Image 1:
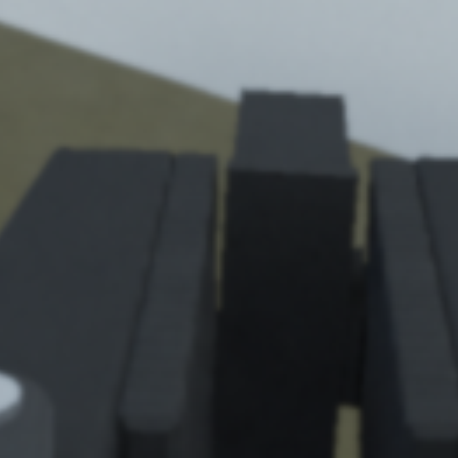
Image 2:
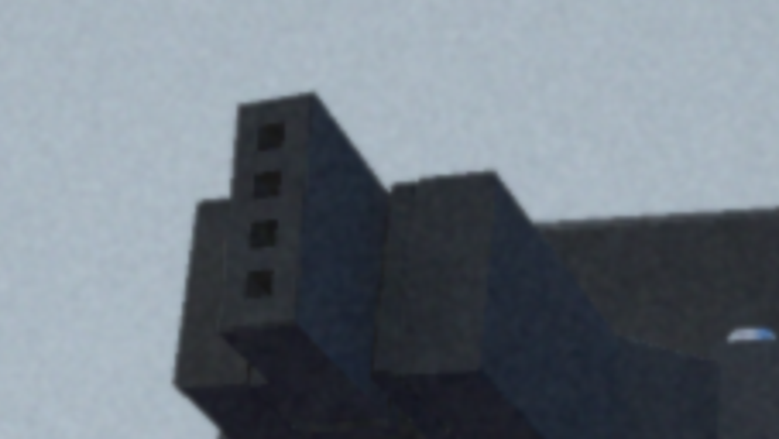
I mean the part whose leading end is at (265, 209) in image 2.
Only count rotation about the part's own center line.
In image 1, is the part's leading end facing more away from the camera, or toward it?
Away

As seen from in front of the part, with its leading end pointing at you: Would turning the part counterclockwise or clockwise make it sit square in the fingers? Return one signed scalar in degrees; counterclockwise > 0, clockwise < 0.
-3

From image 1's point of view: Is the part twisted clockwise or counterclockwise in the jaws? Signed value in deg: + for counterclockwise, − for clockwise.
-3

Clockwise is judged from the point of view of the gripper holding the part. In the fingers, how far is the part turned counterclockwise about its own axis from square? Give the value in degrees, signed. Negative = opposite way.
-3

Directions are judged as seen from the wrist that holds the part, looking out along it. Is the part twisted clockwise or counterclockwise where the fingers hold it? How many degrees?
3 deg clockwise
